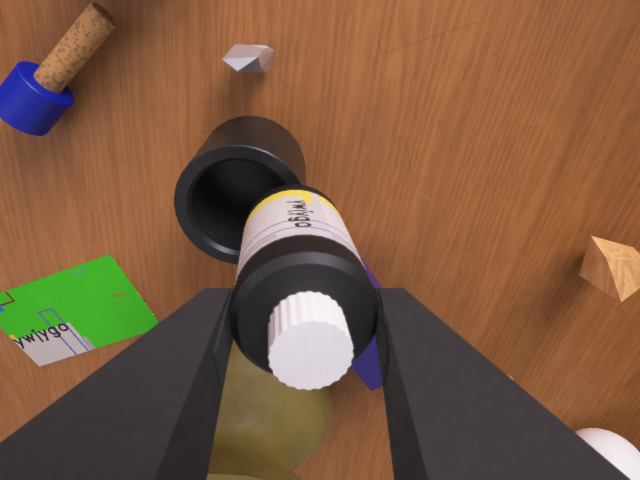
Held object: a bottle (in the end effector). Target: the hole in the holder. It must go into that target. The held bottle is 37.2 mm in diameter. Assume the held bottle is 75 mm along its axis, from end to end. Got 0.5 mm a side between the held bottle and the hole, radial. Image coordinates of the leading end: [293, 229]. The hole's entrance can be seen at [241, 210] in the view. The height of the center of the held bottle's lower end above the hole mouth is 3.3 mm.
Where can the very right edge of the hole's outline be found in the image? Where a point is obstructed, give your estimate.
[290, 217]
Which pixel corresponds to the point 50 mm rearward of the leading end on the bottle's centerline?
[303, 296]
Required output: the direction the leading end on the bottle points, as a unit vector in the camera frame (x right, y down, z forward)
[-0.11, -0.39, 0.91]
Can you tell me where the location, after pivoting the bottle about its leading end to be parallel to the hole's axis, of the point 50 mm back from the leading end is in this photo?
[291, 312]
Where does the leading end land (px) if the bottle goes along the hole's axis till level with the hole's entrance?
[293, 225]
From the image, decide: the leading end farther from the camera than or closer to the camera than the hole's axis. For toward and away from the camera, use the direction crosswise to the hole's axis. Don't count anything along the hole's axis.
farther
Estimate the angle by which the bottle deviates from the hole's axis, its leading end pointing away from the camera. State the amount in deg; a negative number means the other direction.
7
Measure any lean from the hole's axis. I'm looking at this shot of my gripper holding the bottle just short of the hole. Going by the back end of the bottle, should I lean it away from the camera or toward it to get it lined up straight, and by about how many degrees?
Away from the camera, 7°
